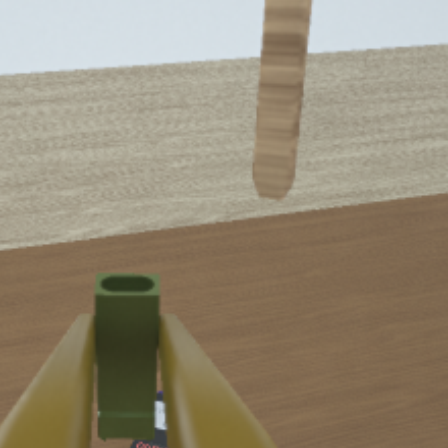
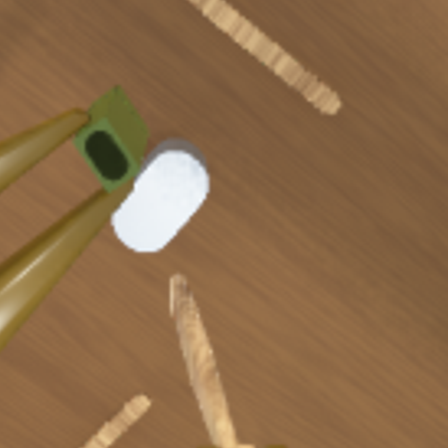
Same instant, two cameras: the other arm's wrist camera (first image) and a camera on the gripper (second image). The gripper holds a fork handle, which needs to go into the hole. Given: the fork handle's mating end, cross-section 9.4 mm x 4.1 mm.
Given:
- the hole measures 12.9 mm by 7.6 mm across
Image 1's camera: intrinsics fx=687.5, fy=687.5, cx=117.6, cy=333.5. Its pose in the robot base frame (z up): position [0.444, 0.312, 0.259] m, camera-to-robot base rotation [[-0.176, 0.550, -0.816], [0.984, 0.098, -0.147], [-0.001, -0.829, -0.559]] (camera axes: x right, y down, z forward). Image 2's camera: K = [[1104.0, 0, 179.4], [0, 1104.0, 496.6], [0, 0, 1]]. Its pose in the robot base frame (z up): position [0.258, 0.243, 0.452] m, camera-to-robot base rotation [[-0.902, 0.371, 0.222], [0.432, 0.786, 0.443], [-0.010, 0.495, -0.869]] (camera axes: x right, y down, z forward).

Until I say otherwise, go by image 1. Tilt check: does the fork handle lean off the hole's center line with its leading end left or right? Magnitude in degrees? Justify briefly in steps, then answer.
Leading end at (271, 197)
30 mm back along its center line: (284, 50)
If it were straight, that would be at (290, 53)
The difference has a component of 4.7 px left
At about 5.17 px/mm, that's 4.7 / 5.17 = 0.9 mm
Its rear end leans asin(0.9 / 30) = 2° that way, so its leading end points right
So: 2° right

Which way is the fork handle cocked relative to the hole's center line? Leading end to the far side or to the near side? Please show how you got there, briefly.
If it were straight, the fork handle would be seen about 67° from end-on
It's seen about 74° from end-on
Its rear end leans 74 - 67 = 7° to the far side, so its leading end points to the near side
So: Near side

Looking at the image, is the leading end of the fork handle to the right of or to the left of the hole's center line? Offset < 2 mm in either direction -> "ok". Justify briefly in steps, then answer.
Leading end at (271, 197), hole at (127, 283)
Gap along the axis ≈ 22.3 mm
Pushed straight in, it lands at (259, 285)
Its miss has a component of 132.0 px right
Scale that way ≈ 4.22 px/mm
Offset = 132.0 / 4.22 = 31.3 mm
So: Right

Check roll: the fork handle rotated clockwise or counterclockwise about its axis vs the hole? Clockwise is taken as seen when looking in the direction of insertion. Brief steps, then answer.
Across its leading end, its midline runs from (259, 195) to (283, 199)
Matched to the hole, that would run from (258, 197) to (284, 197)
So it's rolled about 33° clockwise
So: Clockwise
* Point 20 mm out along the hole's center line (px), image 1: (127, 206)
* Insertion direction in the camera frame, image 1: [0.00, 0.82, 0.57]
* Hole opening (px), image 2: (106, 156)
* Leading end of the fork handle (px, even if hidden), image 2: (176, 289)
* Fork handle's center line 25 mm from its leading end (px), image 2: (185, 317)
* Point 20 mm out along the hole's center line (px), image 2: (99, 176)
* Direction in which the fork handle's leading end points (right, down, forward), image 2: [-0.08, -0.42, 0.91]
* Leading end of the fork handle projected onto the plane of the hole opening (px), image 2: (179, 260)

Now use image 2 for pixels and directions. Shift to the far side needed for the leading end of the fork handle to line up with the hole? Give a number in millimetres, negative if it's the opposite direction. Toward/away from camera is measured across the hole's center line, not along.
-21.9

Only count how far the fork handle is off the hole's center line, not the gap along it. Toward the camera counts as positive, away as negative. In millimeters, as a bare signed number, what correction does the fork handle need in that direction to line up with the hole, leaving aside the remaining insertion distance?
21.9
